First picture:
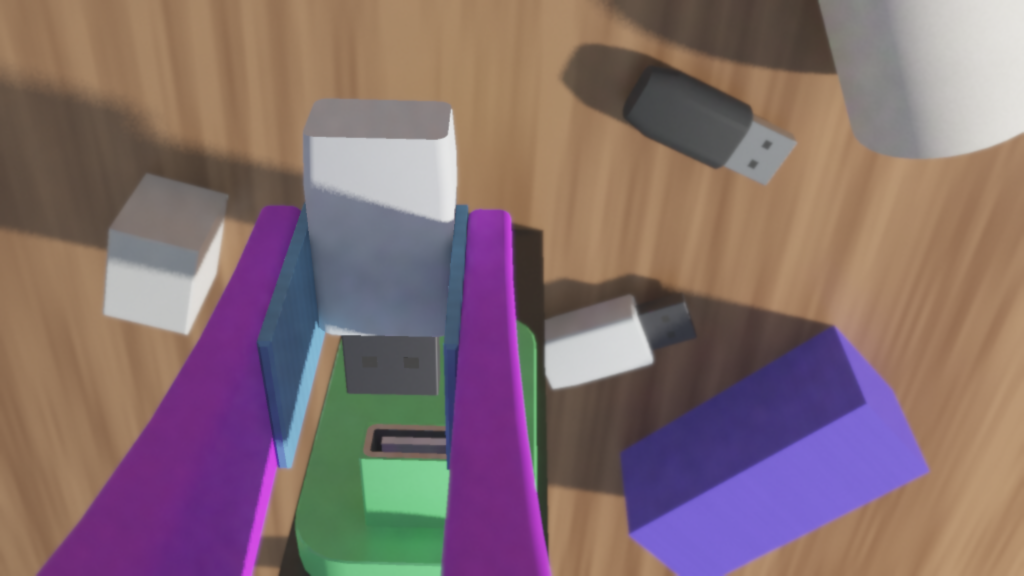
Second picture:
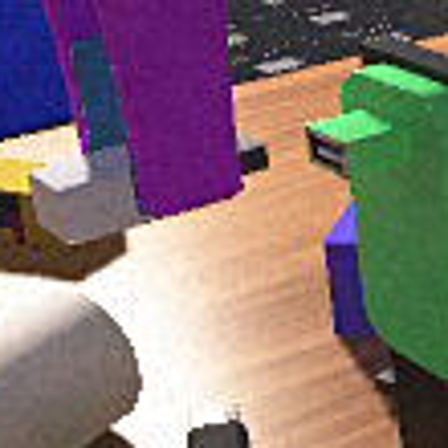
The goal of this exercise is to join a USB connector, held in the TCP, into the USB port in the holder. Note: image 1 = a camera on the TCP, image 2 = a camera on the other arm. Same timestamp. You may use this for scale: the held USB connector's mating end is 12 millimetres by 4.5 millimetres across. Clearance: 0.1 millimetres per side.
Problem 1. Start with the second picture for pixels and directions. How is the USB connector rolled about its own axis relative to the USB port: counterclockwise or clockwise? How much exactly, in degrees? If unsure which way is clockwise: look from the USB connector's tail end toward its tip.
1 deg counterclockwise
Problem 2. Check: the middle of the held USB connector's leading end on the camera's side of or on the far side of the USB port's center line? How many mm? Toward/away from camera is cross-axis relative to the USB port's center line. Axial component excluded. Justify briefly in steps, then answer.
The second picture: tip at x=253, y=149, USB port at x=326, y=152
The first picture: tip at x=394, y=384, USB port at x=413, y=441
Let g be the gap along the axis, d the offset away from the second picture's camera, and s the offset downward in the second picture
s ≈ -4.5 mm
In the second picture it looks 12.6 mm out along the axis: 0.89 g + 0.45 d = 12.6
In the first picture it looks -2.2 mm across the axis (right is positive): 0.97 d - 0.24 s = -2.2
Solving: g = 15.9 mm, d = -3.4 mm
Answer: 3.4 mm to the camera's side
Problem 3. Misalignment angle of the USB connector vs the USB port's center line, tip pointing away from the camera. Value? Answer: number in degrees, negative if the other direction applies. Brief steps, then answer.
If it were straight, the USB connector would be seen about 66° from end-on
It's seen about 67° from end-on
Its tail end leans 67 - 66 = 1° away from the camera, so its tip points towards the camera
Answer: -1
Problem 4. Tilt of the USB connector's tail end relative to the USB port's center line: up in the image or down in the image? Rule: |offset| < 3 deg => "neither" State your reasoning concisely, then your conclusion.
Tip at x=253, y=149
30 mm back along its center line: x=96, y=194
If it were straight, that would be at x=96, y=193
The difference has a component of 0.4 px down in the image
At about 5.89 px/mm, that's 0.4 / 5.89 = 0.1 mm
Its tail end leans asin(0.1 / 30) = 0° that way
Answer: neither
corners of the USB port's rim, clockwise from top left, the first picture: x=374, y=428, x=456, y=431, x=454, y=454, x=369, y=452
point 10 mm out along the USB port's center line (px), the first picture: x=411, y=390
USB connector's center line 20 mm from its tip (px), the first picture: x=387, y=258
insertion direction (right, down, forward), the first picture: [-0.02, 0.81, 0.58]
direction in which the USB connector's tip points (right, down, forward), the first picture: [-0.03, 0.82, 0.58]
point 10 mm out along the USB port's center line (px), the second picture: x=280, y=166
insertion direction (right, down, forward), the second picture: [0.79, -0.29, 0.55]
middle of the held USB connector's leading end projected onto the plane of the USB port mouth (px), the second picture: x=327, y=127
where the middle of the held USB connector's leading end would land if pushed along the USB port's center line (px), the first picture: x=399, y=468
